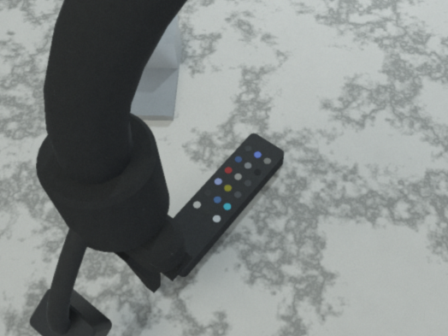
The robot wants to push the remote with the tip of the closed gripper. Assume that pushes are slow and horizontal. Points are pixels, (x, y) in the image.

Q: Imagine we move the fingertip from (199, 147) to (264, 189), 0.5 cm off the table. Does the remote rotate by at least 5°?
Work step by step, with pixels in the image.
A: In the image, it goes mostly right.
The center of mass is at (220, 201).
The push's line passes above the center of mass.
Pushing right, above the center of mass, turns it clockwise.
Answer: Yes.
